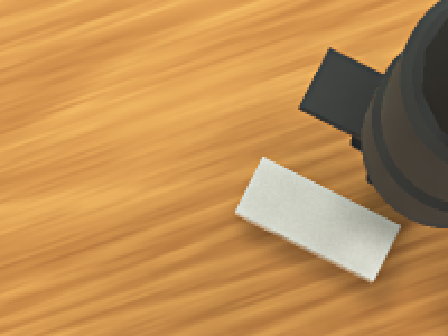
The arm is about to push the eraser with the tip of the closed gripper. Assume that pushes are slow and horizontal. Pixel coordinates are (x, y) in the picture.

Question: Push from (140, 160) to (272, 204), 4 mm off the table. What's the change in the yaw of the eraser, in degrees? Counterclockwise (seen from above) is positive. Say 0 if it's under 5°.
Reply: 0
